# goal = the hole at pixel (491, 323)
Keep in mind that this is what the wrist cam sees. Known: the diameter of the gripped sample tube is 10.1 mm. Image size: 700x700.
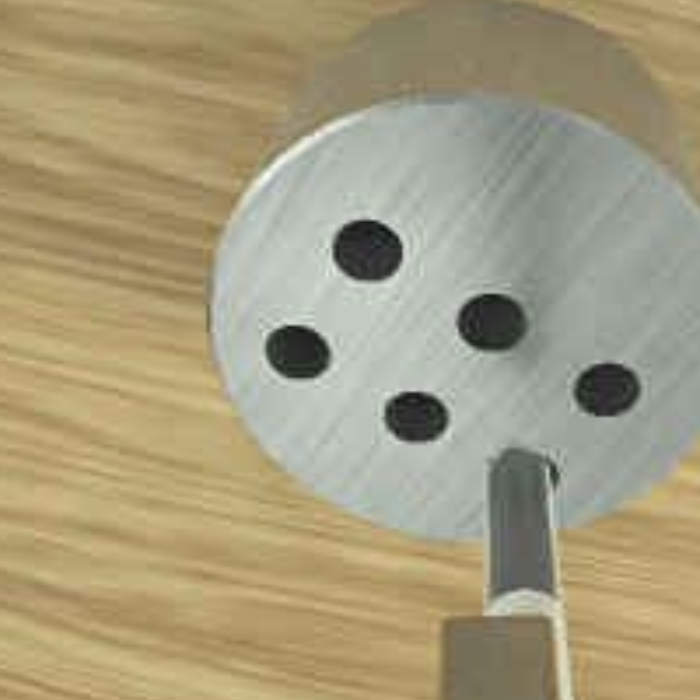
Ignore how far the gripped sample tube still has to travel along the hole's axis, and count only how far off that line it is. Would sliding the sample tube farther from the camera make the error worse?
Yes
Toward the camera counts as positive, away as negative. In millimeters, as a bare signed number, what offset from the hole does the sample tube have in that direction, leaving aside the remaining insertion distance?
-15
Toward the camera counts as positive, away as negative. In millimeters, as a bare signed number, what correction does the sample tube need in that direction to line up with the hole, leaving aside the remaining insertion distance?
15
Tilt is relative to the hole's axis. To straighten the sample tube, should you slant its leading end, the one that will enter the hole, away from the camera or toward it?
toward
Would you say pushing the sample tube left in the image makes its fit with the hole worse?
No
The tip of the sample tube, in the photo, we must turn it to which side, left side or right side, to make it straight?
right
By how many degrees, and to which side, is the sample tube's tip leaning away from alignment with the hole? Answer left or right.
2.6 degrees, left
